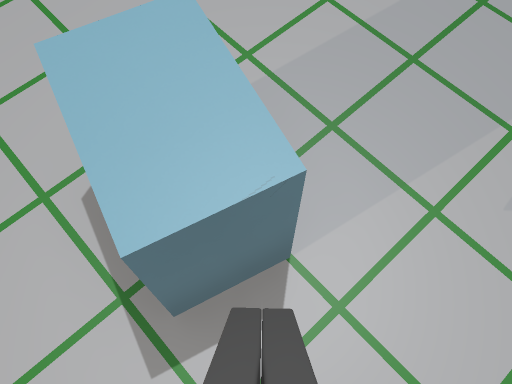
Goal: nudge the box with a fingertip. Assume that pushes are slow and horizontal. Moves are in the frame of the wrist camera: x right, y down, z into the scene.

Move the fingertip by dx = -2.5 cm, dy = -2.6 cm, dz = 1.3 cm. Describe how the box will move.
It slides, and turns clockwise by about 10° (seen from above).

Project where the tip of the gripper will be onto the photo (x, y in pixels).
(170, 228)

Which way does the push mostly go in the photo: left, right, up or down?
up

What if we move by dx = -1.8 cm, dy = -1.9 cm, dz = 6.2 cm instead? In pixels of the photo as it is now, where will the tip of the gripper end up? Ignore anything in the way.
(211, 236)

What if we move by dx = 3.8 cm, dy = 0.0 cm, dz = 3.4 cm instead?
(380, 305)

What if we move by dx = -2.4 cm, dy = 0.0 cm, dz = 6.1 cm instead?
(196, 287)
